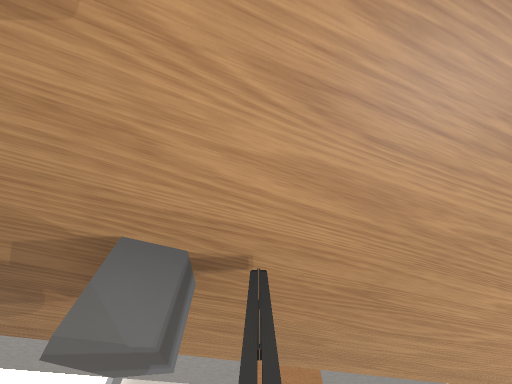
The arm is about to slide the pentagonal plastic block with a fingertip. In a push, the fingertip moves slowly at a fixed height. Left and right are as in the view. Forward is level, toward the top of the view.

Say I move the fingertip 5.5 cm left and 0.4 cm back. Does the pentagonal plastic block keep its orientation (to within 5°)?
Yes.

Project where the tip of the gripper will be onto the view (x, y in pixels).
(161, 279)

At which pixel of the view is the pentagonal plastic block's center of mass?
(134, 306)

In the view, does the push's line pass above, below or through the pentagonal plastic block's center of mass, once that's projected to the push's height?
Through it

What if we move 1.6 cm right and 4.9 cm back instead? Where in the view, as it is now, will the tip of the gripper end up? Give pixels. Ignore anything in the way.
(281, 314)
